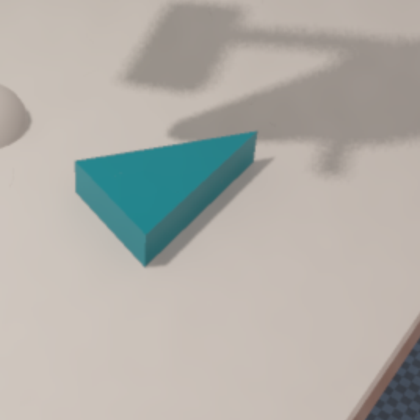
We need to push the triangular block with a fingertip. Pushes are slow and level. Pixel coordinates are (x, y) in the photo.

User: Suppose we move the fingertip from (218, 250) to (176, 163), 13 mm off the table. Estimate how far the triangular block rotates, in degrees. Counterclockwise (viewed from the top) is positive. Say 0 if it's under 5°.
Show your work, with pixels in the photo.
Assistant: In the photo, it goes mostly up.
The center of mass is at (160, 189).
The push's line passes right of the center of mass.
Pushing up, right of the center of mass, turns it counterclockwise.
Answer: 33
